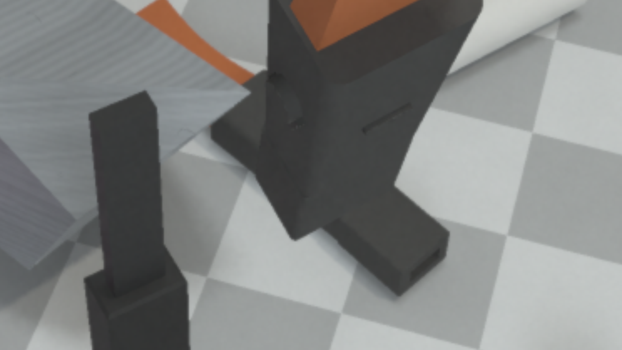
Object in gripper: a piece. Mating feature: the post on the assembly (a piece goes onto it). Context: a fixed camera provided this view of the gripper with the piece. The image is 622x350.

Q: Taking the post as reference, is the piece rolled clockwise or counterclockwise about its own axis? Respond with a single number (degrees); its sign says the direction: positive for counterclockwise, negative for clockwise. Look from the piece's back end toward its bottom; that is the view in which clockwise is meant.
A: 1
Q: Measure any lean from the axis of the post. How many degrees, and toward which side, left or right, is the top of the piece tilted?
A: 2 degrees, right
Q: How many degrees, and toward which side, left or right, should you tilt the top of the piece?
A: 2 degrees, left
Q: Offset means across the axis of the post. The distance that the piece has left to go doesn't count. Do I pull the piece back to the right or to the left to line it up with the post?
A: left
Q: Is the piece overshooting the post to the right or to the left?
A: right
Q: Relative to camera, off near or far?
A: Near
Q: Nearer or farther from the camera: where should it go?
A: farther
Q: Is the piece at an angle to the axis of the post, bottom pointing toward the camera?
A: No
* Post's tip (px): x=122, y=110
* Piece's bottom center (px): x=324, y=181
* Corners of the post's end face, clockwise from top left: x=88, y=113, x=145, y=89, x=157, y=107, x=99, y=132
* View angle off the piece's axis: 18°
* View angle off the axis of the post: 38°
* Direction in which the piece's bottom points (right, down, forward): [-0.09, 0.41, 0.91]
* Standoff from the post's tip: 4.7 mm
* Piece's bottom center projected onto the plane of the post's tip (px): x=323, y=202
